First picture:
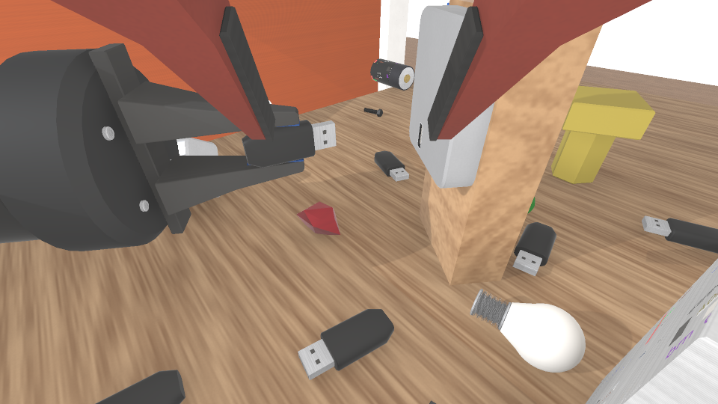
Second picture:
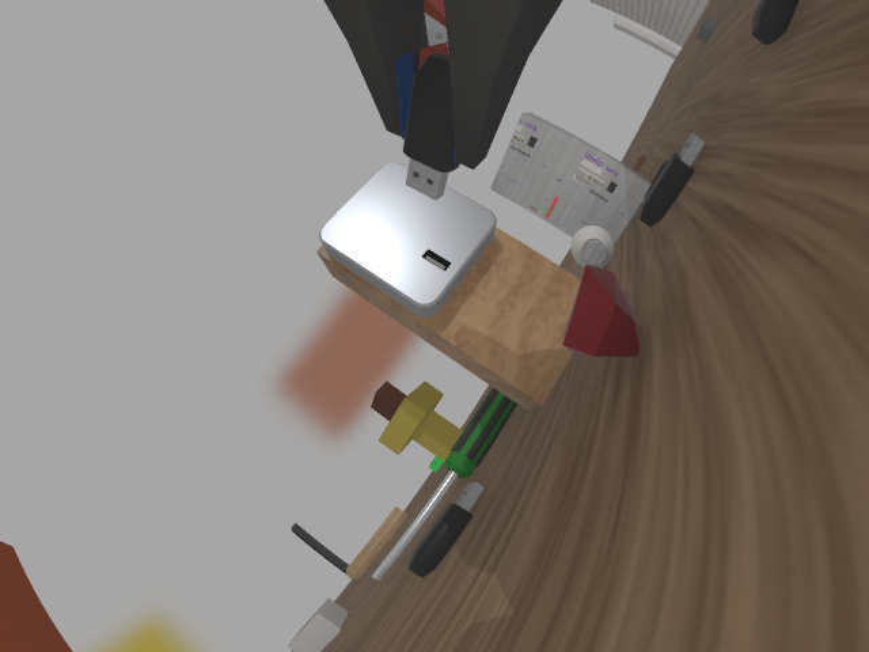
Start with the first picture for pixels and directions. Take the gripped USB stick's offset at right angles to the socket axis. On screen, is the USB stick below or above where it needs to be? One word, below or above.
above

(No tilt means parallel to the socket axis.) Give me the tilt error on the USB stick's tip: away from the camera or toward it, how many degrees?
Away from the camera, 17°

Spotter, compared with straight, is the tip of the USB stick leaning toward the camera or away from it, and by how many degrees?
Away from the camera, 17°

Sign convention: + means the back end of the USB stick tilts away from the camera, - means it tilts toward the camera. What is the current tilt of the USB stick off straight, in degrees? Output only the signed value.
-17

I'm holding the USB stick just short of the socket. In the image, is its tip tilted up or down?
Up

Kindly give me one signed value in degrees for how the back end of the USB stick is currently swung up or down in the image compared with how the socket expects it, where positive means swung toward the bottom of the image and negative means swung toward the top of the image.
+8°

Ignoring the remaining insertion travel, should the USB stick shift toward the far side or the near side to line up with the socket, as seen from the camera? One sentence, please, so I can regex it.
It should shift toward the far side.
